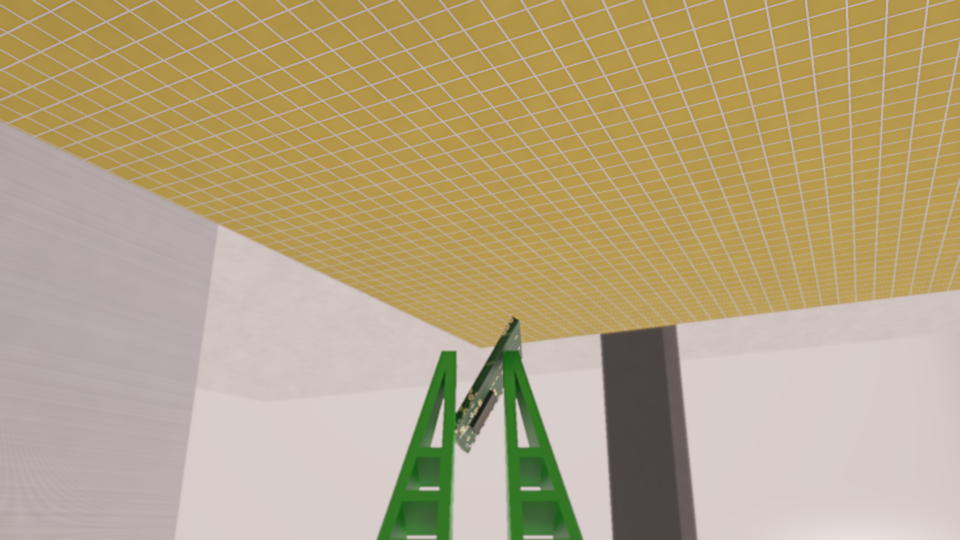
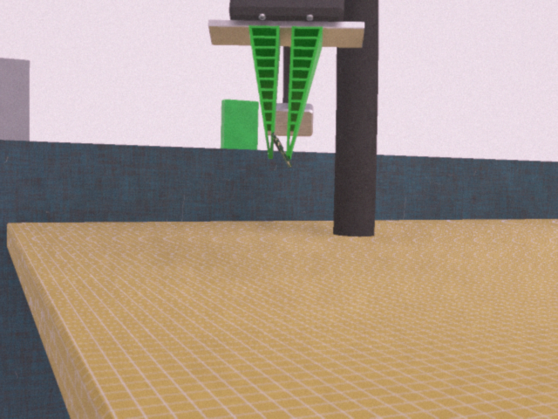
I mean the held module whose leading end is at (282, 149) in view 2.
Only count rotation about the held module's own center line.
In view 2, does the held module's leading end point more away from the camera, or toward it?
Toward

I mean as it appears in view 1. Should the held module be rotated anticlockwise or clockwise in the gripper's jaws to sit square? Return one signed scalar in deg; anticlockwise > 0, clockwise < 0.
+30

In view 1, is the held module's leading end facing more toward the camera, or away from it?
Away

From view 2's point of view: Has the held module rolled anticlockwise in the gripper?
Yes

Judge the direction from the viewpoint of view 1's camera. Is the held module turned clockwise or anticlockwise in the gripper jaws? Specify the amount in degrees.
Clockwise, 30°

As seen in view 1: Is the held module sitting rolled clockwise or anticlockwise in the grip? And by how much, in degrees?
Clockwise, 30°
